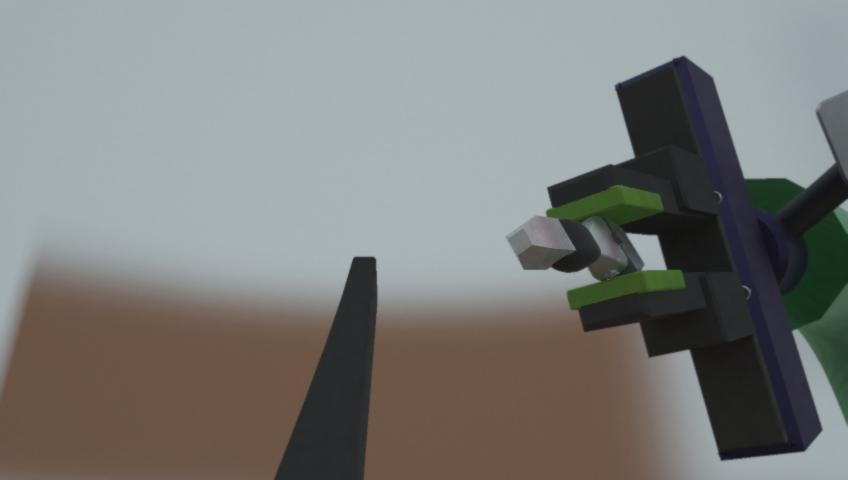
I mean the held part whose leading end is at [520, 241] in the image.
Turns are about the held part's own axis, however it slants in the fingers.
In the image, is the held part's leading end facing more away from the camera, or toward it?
Toward

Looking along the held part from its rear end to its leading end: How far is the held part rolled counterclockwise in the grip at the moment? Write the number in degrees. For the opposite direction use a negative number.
-16

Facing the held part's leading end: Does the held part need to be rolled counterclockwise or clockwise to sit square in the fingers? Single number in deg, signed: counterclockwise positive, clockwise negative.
-16
